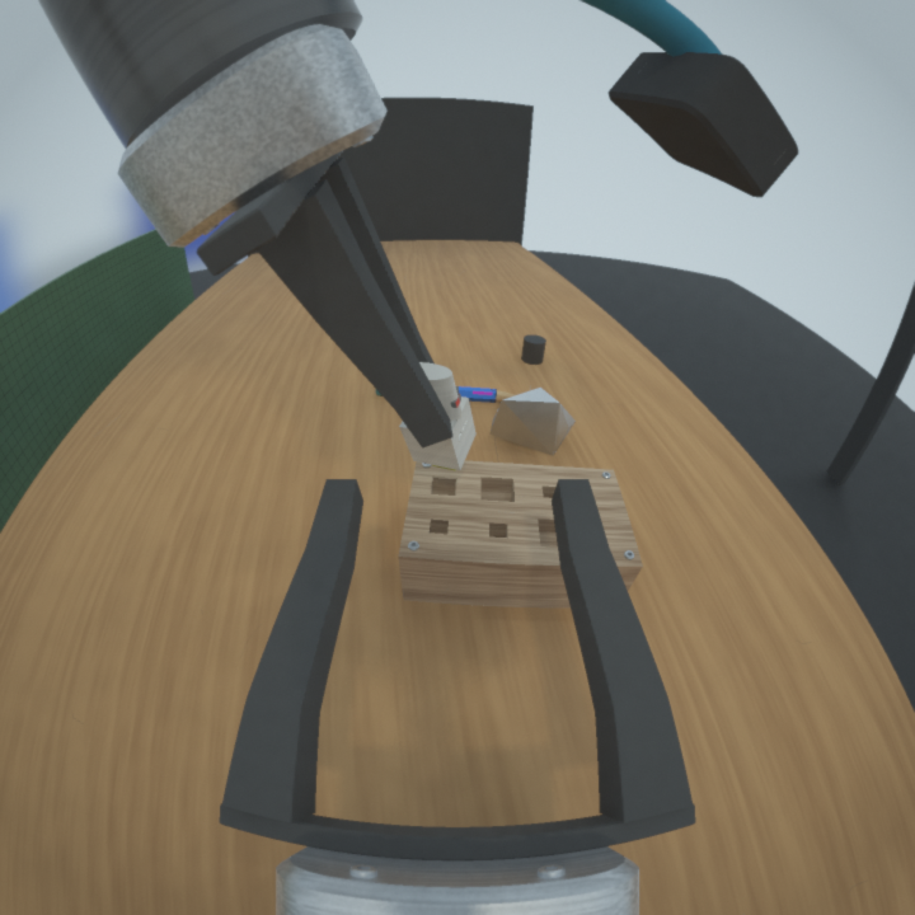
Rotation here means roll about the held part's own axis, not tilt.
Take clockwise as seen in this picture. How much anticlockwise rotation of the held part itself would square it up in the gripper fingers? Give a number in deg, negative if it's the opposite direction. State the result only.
29
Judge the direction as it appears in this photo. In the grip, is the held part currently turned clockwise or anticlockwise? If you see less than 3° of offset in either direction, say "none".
Clockwise
